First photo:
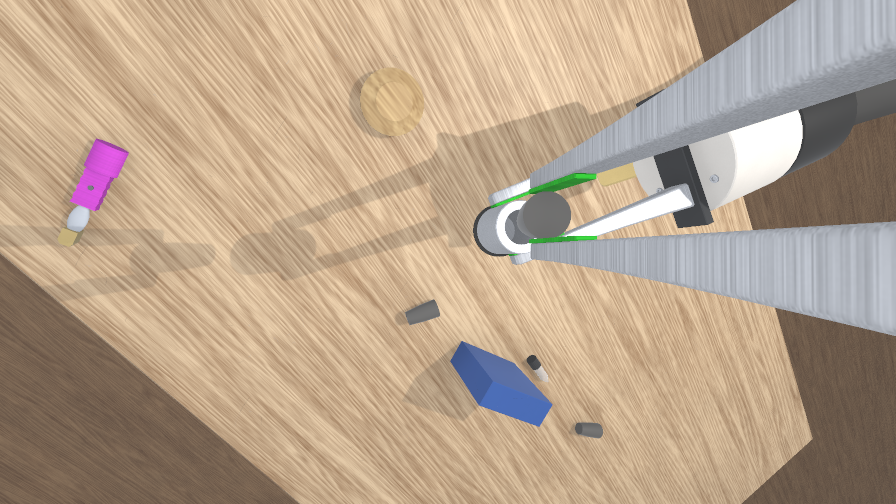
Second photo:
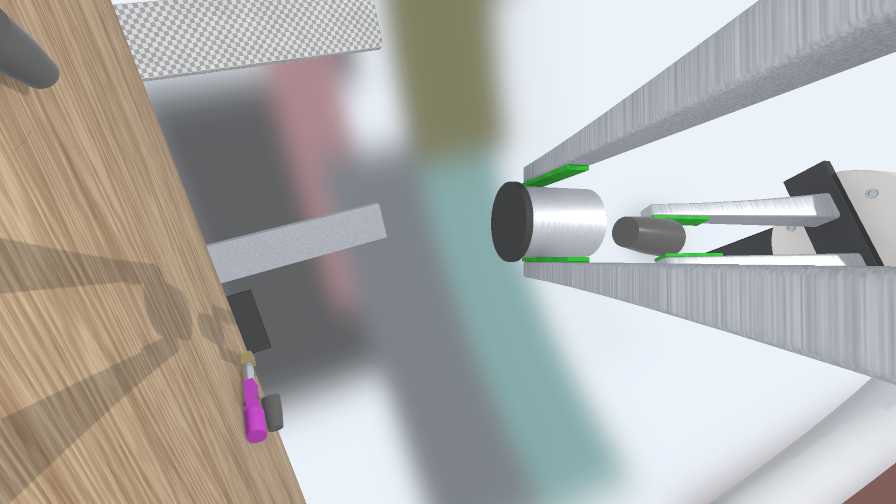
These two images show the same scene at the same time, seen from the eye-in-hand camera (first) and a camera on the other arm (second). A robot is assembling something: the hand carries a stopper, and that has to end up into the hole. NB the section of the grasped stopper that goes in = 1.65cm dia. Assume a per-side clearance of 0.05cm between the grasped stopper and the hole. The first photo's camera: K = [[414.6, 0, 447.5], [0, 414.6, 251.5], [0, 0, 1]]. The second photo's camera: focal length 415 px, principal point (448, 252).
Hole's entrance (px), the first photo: (521, 227)
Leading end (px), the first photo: (531, 220)
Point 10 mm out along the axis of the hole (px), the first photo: (529, 225)
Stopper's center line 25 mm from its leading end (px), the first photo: (544, 216)
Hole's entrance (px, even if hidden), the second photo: (584, 223)
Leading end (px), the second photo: (625, 231)
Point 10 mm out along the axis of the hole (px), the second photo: (606, 223)
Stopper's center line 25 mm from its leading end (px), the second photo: (660, 237)
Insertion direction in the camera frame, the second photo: [-0.95, 0.01, -0.30]
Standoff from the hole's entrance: 23.0 mm
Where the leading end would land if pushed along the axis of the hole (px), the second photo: (578, 231)
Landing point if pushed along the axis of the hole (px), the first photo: (511, 224)
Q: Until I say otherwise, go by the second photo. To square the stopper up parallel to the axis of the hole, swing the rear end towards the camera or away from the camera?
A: Towards
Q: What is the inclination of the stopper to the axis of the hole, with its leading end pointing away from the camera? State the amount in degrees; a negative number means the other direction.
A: -13
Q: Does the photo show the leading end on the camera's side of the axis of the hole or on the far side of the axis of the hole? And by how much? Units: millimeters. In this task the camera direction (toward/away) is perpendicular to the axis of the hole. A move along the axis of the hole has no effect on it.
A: Far side, 4.1 mm
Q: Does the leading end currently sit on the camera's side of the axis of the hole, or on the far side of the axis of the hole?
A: Far side
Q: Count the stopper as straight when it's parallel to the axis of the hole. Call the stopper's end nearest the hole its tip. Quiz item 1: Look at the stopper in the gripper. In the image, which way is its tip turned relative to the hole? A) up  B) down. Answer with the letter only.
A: A
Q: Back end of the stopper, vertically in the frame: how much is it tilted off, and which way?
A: 5°, down
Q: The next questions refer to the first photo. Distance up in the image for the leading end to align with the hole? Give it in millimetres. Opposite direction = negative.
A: -2.0
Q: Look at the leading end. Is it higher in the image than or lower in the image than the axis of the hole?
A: Higher
